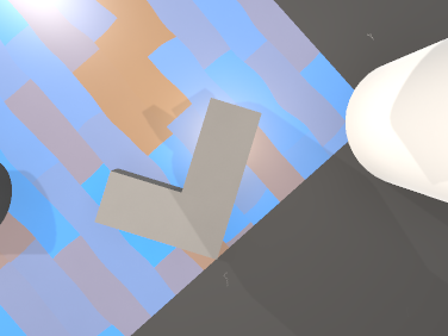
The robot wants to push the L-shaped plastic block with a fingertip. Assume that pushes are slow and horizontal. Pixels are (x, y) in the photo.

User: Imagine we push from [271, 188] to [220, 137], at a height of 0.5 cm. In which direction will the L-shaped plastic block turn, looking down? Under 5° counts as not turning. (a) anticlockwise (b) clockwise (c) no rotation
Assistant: a
